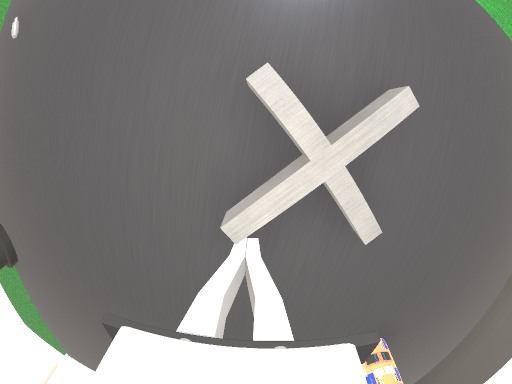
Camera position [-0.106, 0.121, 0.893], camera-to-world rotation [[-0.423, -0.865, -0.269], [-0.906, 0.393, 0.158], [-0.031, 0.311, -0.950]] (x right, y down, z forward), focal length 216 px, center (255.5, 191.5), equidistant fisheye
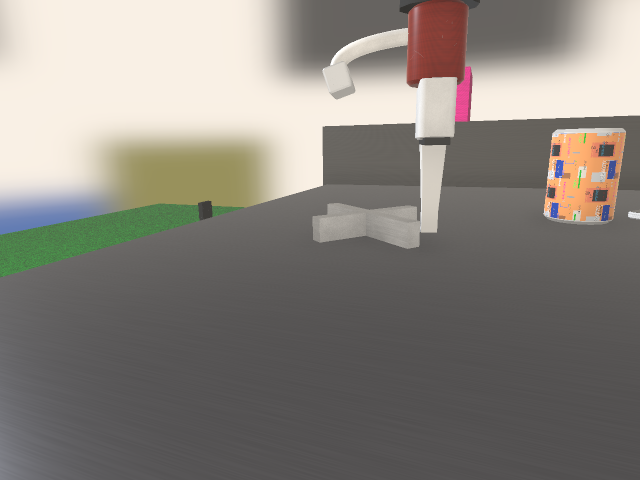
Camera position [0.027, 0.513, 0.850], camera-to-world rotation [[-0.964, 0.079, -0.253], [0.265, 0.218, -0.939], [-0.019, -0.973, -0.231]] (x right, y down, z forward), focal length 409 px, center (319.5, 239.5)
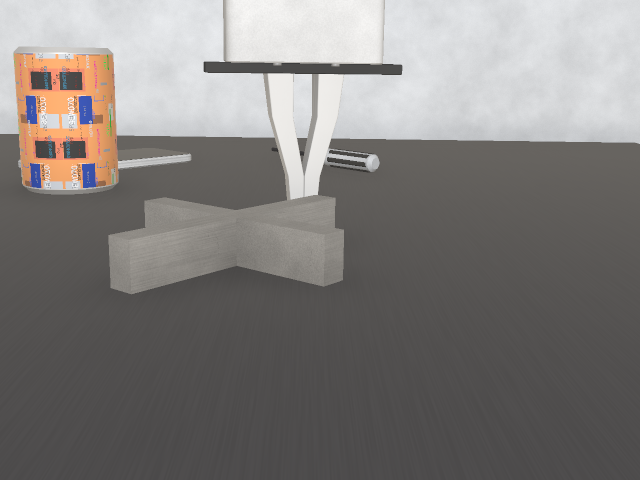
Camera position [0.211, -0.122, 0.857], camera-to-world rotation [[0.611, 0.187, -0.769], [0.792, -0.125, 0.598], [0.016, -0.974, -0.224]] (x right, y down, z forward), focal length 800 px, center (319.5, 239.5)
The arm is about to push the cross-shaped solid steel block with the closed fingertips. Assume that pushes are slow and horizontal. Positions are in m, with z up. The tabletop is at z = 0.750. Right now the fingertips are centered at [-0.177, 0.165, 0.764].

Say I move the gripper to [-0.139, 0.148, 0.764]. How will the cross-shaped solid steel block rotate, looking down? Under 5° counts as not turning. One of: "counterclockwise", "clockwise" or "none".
clockwise

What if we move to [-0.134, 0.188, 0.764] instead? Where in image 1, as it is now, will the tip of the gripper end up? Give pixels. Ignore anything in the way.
[188, 208]
